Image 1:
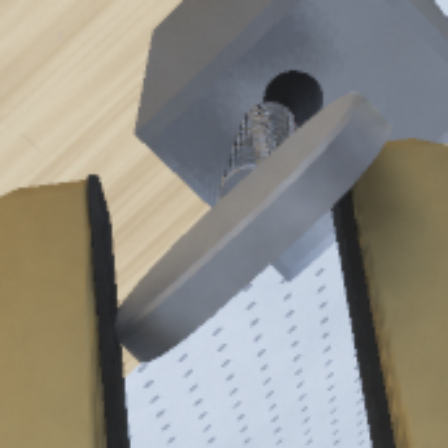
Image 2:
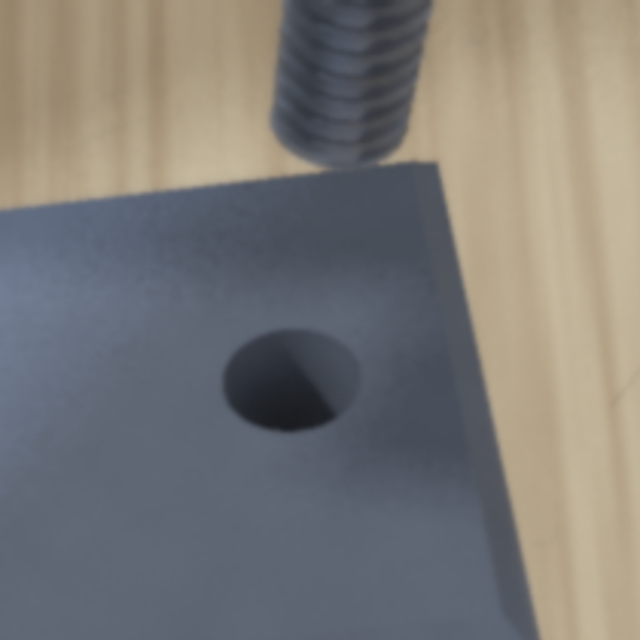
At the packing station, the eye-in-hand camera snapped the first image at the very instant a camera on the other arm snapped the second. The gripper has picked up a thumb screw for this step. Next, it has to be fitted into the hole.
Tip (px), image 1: (269, 128)
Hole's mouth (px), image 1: (293, 99)
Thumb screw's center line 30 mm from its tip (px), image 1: (242, 241)
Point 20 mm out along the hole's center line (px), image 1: (310, 188)
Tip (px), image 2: (337, 126)
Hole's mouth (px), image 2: (291, 379)
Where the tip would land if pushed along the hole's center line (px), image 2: (340, 344)
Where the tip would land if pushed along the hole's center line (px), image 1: (265, 95)

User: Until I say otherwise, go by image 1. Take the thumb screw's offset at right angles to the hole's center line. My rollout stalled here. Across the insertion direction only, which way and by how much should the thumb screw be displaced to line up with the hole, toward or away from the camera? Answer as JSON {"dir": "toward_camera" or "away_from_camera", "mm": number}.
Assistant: {"dir": "away_from_camera", "mm": 1}

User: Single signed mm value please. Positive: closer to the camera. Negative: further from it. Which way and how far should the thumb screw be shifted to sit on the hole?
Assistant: -1

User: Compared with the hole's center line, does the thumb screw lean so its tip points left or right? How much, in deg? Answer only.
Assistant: Right, 3 degrees

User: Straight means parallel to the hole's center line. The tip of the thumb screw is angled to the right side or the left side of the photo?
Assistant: It is angled to the right side.

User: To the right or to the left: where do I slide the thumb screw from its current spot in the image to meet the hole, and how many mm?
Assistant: To the right, 2 mm

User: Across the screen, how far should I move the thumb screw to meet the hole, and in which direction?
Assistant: 2 mm to the right

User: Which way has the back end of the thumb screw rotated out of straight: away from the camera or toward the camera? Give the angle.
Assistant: Toward the camera, 7°

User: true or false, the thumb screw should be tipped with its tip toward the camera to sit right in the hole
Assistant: true
